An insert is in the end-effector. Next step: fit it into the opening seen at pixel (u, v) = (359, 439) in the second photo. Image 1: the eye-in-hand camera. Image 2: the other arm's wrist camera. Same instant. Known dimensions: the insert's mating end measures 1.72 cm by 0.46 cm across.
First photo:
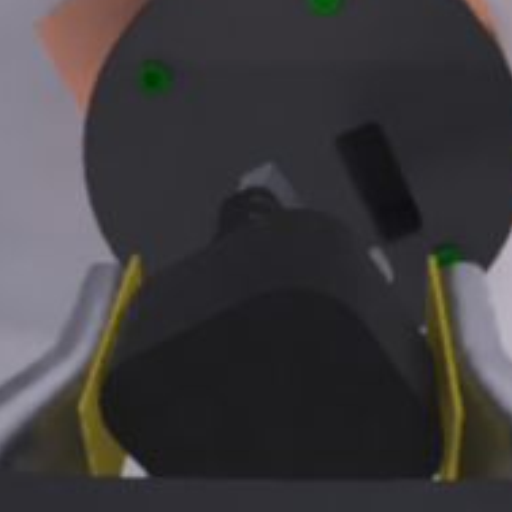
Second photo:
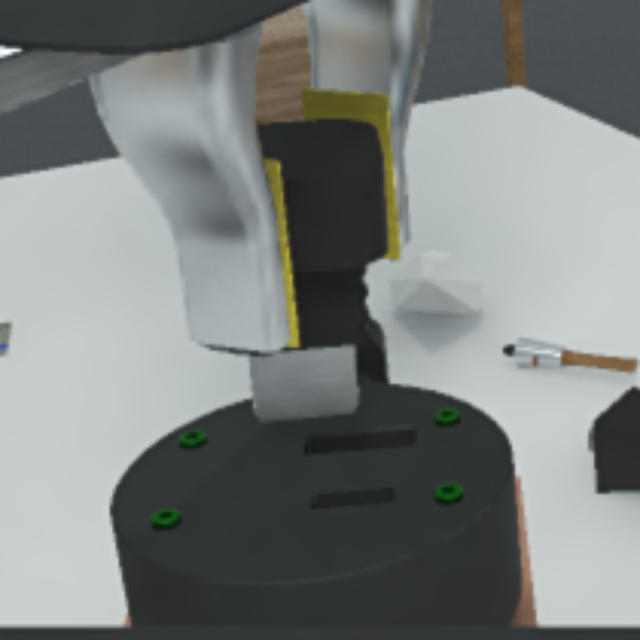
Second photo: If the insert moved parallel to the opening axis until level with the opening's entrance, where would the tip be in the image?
(315, 475)
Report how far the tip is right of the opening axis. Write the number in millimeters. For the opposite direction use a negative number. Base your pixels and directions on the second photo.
-8
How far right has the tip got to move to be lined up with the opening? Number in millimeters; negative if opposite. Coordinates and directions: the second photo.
8
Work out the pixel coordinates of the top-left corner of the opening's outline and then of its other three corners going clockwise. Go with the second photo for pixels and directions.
(306, 435), (414, 425), (413, 444), (302, 453)
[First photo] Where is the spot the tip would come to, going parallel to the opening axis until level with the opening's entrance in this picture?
(292, 177)
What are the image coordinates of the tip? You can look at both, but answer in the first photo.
(290, 211)
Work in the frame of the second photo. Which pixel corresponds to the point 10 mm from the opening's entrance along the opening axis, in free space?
(353, 389)
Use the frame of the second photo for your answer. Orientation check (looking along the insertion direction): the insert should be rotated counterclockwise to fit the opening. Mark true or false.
False
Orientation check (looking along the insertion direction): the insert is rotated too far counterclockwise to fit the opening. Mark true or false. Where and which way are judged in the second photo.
True
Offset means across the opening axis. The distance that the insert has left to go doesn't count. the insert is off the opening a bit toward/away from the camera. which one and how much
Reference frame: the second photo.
toward, 11 mm
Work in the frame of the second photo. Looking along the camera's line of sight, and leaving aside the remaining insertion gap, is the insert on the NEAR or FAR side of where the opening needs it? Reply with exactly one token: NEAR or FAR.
NEAR
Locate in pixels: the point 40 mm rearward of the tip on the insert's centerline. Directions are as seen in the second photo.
(288, 189)
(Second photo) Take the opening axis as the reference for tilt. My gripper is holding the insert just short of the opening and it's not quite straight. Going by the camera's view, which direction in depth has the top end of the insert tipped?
Toward the camera
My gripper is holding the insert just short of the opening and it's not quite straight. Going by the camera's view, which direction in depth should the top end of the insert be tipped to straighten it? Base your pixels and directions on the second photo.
Away from the camera
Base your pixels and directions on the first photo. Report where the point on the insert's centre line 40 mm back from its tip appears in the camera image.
(276, 392)
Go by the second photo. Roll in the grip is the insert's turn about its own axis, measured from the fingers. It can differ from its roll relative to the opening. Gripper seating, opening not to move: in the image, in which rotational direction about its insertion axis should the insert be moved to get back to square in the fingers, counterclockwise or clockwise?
Clockwise
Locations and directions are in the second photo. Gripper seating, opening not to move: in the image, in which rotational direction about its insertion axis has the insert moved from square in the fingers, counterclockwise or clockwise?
Counterclockwise
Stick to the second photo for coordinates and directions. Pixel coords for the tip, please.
(307, 411)
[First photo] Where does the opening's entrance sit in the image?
(381, 185)
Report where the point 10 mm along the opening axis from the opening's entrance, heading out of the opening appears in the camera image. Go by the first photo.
(385, 213)
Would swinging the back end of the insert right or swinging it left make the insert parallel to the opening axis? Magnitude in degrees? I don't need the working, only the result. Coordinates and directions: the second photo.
left, 2°
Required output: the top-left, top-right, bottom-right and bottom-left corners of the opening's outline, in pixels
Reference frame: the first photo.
(333, 139), (376, 121), (427, 228), (385, 245)
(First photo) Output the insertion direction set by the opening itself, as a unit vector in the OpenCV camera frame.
[-0.02, -0.43, 0.90]
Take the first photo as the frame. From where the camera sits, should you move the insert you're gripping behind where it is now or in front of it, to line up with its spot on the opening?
Behind
